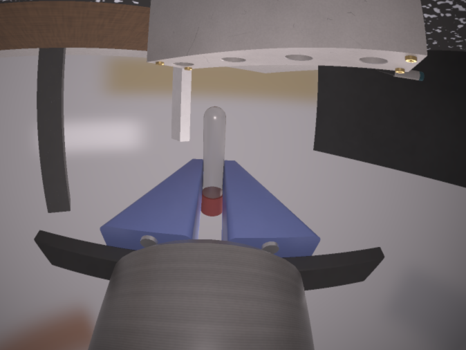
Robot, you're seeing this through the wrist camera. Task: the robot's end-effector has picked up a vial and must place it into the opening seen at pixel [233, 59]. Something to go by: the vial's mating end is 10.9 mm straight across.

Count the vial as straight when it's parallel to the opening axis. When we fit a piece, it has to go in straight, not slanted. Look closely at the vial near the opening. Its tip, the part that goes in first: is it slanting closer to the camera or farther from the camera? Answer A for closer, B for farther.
A
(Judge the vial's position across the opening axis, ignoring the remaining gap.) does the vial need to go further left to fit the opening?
no
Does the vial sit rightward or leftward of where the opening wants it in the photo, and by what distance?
Leftward, 8.2 mm
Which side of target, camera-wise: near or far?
Near.
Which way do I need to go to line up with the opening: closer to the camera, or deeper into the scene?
Deeper into the scene.
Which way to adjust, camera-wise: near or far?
Far.
